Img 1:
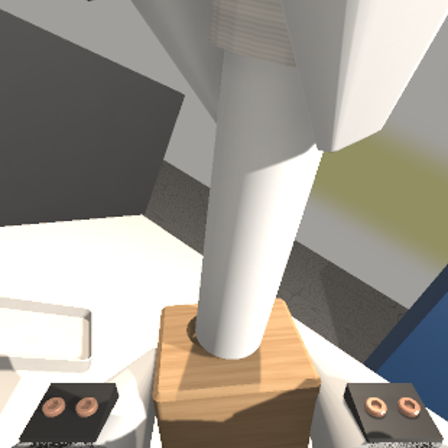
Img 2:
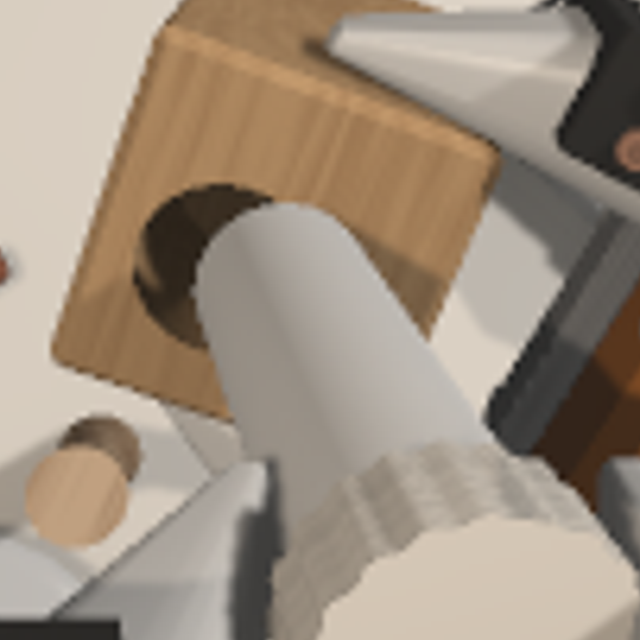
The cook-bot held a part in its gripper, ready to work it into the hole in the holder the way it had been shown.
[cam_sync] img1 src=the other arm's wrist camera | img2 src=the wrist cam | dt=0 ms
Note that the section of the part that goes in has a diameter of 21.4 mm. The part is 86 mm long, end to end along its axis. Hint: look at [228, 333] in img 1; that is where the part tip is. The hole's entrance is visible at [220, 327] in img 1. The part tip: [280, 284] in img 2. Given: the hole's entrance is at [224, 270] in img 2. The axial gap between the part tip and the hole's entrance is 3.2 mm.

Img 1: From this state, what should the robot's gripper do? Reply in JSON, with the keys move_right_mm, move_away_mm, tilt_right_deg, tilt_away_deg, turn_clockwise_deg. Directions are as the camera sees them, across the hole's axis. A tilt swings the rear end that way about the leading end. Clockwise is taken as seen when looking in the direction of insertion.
{"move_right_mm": -2.8, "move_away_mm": 6.8, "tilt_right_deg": -8, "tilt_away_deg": 12, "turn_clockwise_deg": 0}
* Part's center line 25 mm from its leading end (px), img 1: [241, 274]
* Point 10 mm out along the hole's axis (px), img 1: [219, 303]
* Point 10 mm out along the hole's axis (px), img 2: [214, 300]
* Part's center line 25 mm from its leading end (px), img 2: [317, 359]
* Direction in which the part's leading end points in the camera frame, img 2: [-0.26, -0.30, 0.92]
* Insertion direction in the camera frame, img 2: [-0.02, -0.34, 0.94]
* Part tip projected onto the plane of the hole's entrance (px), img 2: [282, 274]
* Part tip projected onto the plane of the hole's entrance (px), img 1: [228, 340]
